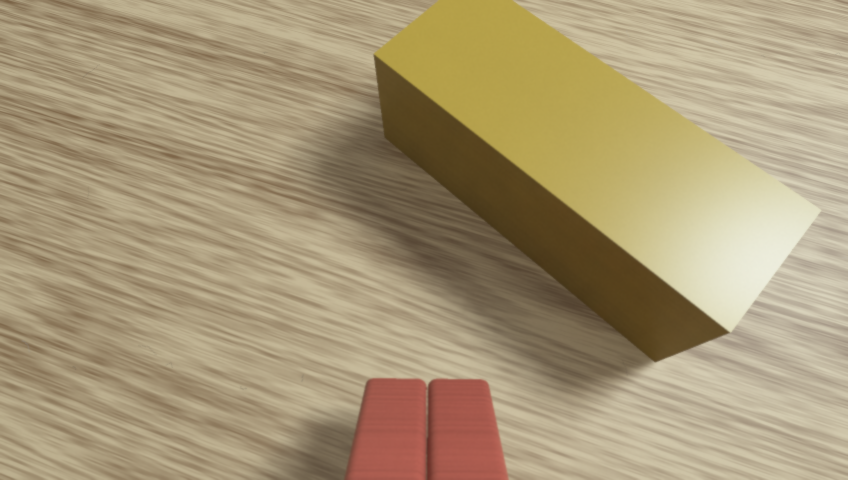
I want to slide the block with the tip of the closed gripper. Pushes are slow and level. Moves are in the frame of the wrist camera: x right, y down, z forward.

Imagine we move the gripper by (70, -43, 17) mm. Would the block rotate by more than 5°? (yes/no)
yes
